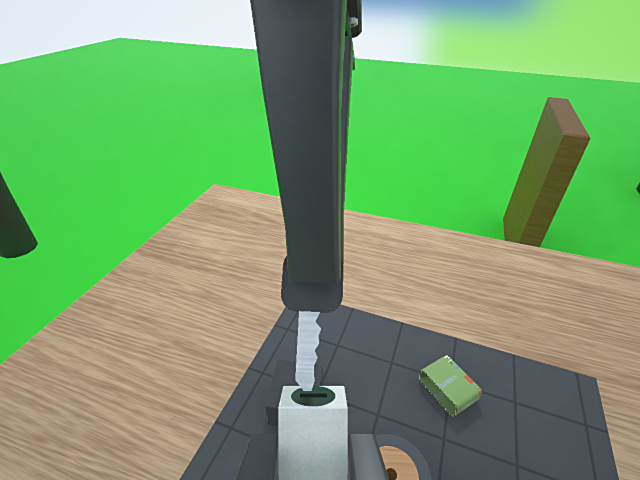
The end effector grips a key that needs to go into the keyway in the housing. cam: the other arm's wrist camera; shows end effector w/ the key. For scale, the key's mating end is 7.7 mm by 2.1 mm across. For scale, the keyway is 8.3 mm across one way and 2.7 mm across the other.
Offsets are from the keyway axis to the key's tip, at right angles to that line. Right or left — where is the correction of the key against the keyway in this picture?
Right

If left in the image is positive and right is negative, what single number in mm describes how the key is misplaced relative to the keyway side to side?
+2 mm

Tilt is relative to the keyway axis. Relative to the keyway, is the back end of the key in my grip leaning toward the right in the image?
Yes

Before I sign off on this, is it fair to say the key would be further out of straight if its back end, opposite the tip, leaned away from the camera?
Yes

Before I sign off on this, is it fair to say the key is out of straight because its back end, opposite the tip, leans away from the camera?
Yes
